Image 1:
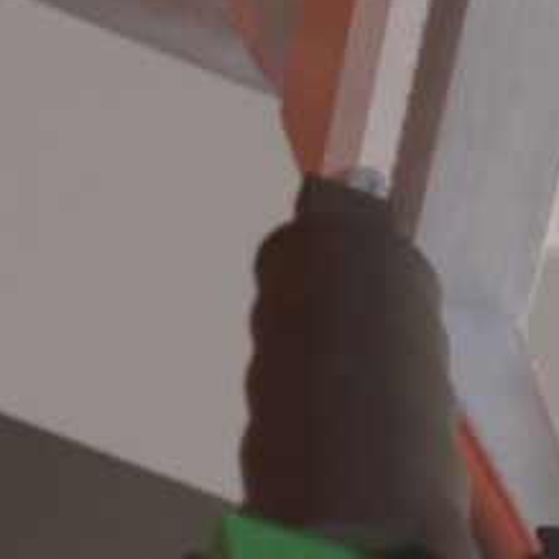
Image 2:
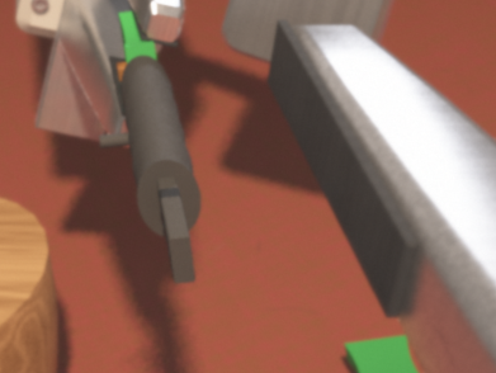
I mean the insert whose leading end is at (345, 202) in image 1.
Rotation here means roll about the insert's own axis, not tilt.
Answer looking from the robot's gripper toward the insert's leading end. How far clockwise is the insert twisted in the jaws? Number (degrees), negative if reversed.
21
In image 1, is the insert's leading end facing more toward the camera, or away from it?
Away
